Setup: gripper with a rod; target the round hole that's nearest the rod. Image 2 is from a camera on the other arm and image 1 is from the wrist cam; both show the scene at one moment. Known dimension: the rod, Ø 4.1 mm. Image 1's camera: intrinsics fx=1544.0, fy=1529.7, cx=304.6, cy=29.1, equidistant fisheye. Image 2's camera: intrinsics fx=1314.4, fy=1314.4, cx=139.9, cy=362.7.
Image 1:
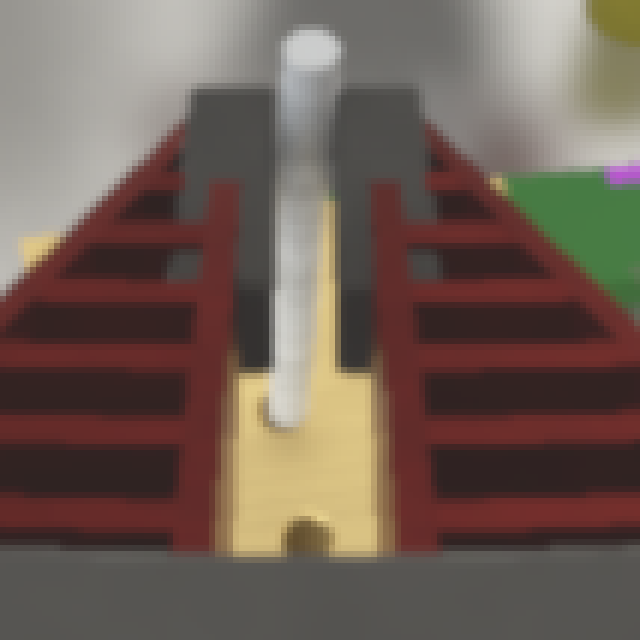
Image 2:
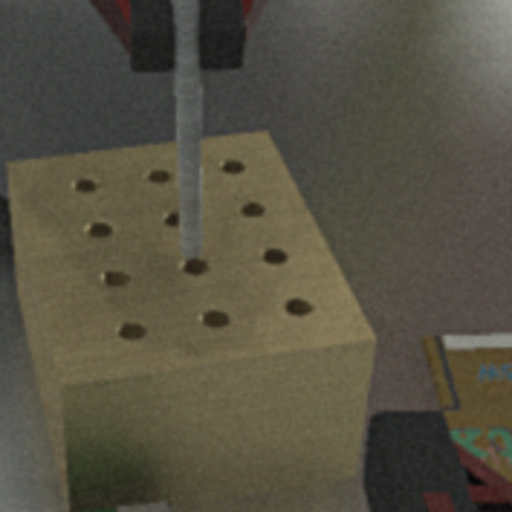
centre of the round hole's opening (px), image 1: (282, 408)
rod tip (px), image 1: (289, 409)
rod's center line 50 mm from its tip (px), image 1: (310, 74)
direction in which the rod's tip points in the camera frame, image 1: [-0.04, 0.70, 0.72]
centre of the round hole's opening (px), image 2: (195, 266)
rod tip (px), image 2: (191, 250)
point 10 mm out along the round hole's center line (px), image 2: (197, 222)
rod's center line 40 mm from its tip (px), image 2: (187, 53)
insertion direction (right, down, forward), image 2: [0.01, 0.74, 0.67]
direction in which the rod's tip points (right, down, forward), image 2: [0.05, 0.74, 0.67]
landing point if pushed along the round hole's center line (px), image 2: (191, 261)
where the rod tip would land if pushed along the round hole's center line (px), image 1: (289, 421)
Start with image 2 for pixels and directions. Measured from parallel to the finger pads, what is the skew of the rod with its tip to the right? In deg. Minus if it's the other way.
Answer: 2
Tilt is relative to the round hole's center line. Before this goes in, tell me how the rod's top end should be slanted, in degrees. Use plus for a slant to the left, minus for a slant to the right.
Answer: -2°
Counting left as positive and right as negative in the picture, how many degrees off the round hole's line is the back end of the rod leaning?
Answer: 2°
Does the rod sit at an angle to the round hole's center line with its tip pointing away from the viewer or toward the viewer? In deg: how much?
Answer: 0°
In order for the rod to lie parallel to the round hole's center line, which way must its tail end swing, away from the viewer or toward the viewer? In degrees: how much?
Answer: 0°
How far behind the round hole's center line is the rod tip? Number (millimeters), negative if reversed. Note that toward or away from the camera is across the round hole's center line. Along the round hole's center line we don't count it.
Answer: 1.5
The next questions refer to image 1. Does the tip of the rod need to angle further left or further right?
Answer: Further right
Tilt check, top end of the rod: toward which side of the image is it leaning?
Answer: Right
